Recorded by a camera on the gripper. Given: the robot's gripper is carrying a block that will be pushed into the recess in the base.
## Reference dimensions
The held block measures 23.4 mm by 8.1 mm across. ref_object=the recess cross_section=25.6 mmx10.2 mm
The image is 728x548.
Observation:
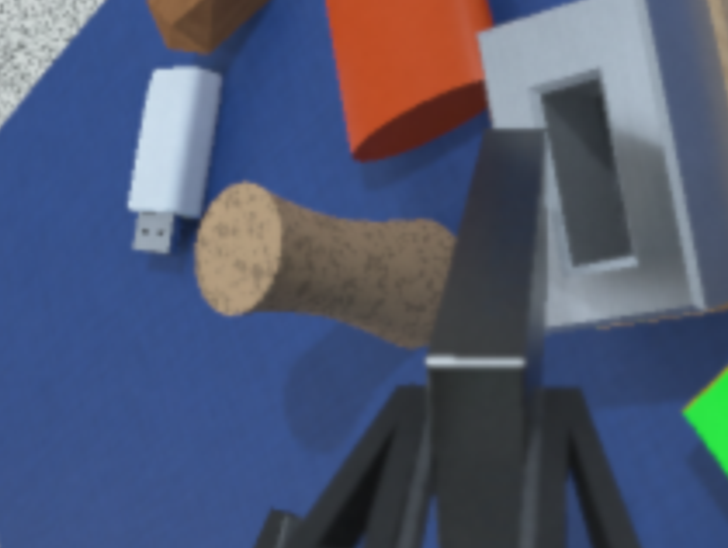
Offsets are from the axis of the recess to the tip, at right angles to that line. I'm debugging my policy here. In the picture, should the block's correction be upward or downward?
Upward
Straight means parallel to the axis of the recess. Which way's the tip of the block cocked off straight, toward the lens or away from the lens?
Away
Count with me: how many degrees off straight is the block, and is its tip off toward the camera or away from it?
28.8 degrees, away from the camera.
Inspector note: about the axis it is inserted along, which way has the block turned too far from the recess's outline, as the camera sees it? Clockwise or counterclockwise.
clockwise
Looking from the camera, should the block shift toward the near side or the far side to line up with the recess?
Near side
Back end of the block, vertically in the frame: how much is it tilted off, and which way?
20.4°, down
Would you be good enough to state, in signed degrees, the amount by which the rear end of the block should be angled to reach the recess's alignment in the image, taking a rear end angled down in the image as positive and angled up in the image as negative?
-20.4°
